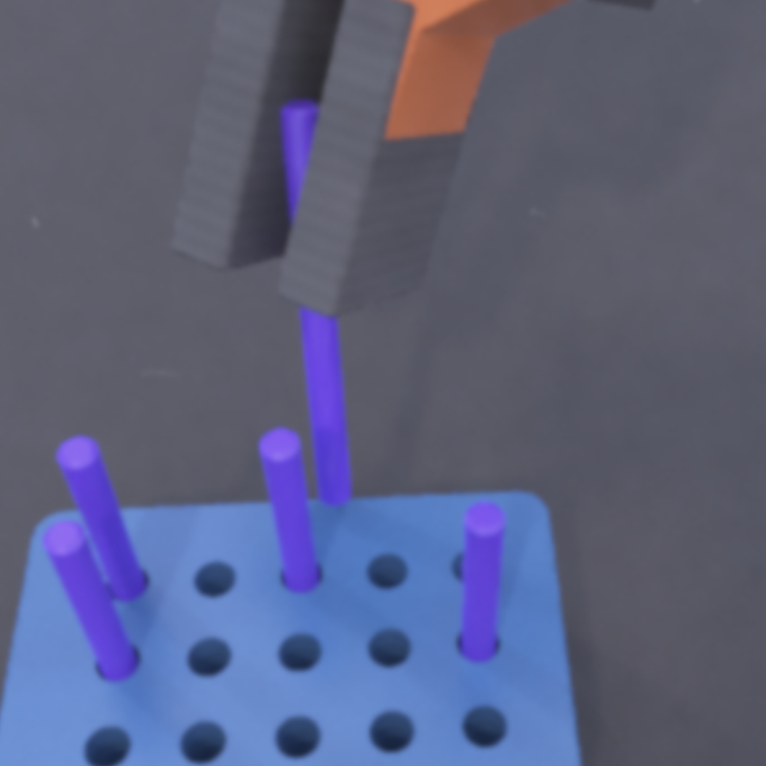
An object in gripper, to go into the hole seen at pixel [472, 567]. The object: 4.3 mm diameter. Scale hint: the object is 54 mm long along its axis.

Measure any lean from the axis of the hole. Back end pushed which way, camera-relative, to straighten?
Toward the camera.

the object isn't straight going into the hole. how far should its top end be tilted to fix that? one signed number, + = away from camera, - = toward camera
-19°

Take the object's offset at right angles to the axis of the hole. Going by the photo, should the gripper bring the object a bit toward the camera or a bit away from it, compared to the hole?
A bit toward the camera, 11 mm.

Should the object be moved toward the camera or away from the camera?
toward the camera

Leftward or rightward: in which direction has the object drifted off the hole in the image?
Leftward
